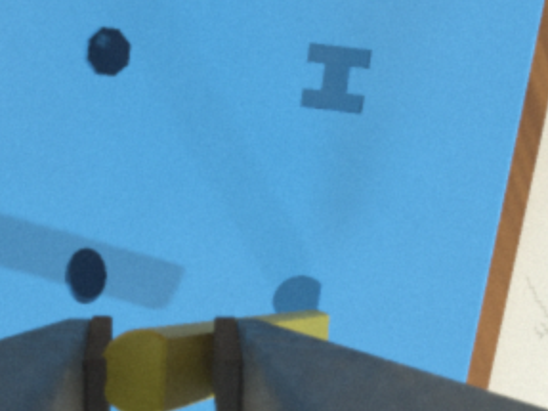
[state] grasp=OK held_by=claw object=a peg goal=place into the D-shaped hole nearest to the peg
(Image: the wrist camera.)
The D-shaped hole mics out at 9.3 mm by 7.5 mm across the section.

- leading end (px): [313, 336]
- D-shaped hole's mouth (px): [300, 303]
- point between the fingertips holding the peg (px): [163, 352]
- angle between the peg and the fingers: 24°
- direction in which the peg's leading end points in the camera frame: [0.33, -0.10, 0.94]
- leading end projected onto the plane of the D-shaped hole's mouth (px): [310, 319]
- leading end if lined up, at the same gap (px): [303, 320]
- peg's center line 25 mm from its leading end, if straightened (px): [321, 382]
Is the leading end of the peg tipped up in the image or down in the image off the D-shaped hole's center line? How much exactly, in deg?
down, 11°
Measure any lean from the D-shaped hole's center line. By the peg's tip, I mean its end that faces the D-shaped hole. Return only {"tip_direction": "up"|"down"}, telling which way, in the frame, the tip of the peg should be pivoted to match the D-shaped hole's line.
{"tip_direction": "up"}
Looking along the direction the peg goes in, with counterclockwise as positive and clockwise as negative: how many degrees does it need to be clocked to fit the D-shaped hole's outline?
-6°
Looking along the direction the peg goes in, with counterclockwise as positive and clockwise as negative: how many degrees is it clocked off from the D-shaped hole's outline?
6°
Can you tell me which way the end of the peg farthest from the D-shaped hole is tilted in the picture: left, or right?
Left
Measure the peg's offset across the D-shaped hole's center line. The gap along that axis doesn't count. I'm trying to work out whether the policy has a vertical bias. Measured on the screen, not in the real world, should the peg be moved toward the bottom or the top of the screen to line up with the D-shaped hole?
Top
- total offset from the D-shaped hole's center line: 3.0 mm
